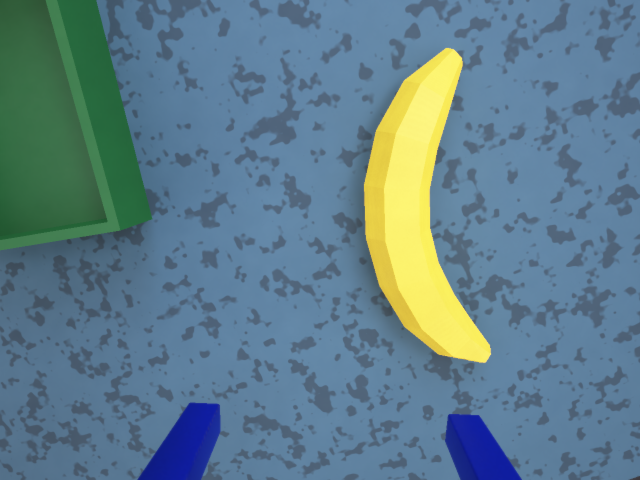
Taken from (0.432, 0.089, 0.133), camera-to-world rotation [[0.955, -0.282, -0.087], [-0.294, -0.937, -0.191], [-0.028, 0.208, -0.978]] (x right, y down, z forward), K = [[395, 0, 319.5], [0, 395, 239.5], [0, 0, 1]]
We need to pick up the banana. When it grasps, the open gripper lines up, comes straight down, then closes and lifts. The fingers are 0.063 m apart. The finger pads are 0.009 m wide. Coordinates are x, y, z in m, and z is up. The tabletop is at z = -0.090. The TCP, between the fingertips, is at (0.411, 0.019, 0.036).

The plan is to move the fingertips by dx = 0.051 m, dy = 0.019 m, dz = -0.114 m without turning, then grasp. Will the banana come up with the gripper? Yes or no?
Yes

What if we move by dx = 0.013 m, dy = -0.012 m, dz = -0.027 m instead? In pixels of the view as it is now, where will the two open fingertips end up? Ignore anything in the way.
(287, 388) and (469, 395)

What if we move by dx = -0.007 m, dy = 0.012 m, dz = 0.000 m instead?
(182, 387) and (411, 397)
